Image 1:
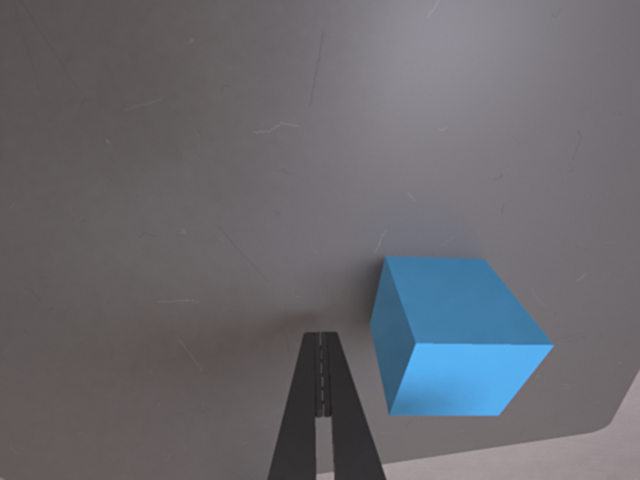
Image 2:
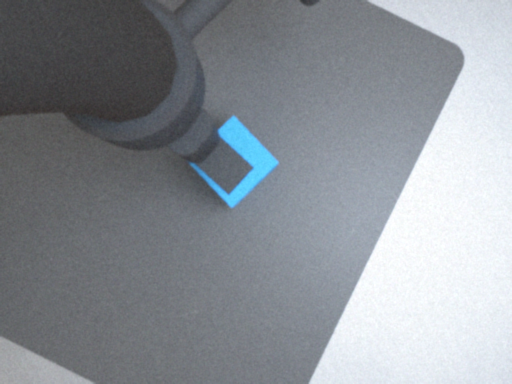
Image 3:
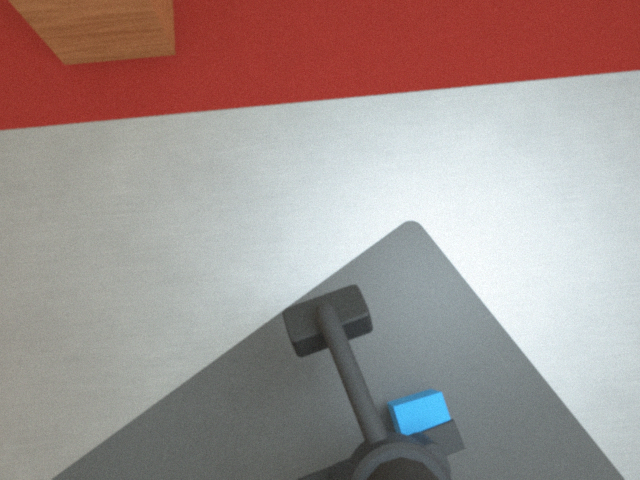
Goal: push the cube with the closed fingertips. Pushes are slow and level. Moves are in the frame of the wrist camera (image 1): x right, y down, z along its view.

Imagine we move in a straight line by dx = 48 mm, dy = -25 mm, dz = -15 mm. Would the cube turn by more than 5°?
Yes
